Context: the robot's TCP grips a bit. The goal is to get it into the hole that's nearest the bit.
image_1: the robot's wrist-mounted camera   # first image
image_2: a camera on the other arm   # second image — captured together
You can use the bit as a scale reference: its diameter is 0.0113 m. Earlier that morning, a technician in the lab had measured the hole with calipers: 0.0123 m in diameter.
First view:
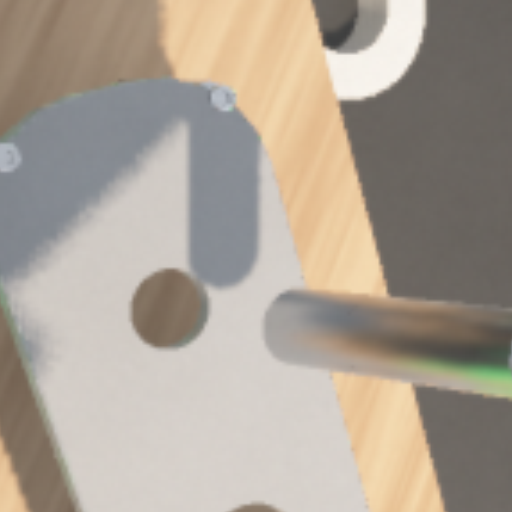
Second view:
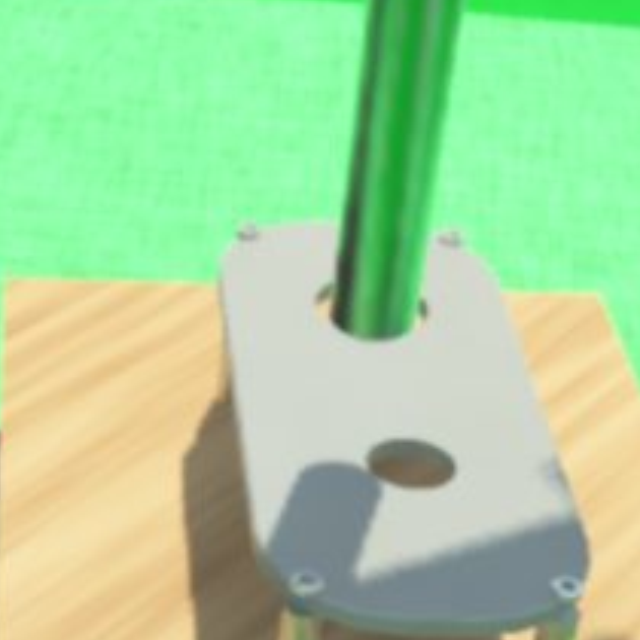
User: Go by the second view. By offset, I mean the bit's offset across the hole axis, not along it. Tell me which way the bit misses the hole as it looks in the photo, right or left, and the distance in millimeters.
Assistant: Left, 8.2 millimeters
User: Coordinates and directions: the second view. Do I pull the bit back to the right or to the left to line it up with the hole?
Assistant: right
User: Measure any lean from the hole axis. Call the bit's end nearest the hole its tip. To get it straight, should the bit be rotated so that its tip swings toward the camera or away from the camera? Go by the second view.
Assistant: Toward the camera
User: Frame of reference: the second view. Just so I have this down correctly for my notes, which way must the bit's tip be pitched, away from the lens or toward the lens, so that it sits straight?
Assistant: Toward
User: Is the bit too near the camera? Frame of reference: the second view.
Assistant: No
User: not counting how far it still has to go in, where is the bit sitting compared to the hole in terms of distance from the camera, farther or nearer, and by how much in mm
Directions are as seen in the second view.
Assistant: farther, 1.8 mm
